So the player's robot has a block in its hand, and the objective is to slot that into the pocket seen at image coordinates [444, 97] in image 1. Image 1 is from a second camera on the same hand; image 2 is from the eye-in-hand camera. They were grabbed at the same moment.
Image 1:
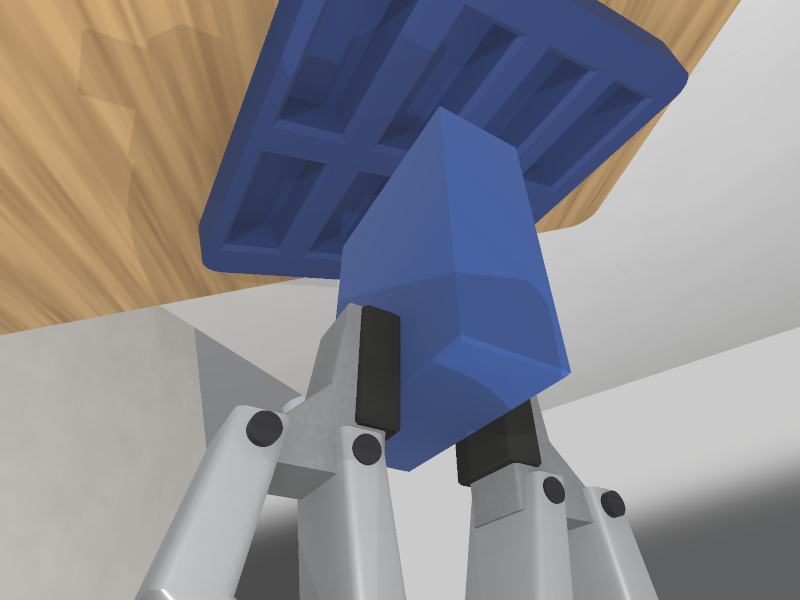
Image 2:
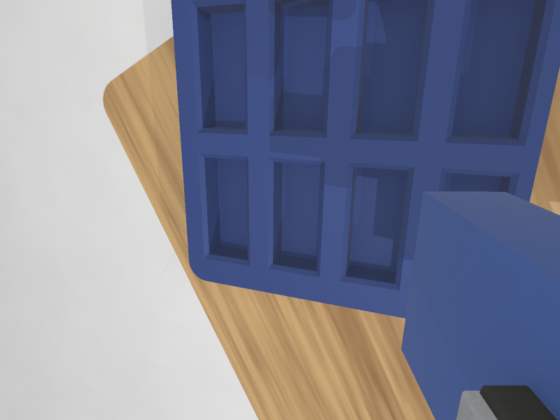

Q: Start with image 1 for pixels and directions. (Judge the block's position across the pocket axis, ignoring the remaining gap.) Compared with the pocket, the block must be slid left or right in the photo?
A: Right
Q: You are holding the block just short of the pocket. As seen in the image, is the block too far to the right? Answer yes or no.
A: No
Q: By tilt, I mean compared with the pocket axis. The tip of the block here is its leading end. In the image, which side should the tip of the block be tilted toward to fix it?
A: Left
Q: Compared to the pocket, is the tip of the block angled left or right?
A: Right.
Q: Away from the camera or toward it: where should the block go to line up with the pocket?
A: Away from it
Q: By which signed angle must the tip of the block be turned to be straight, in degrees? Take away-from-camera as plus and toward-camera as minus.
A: -16°
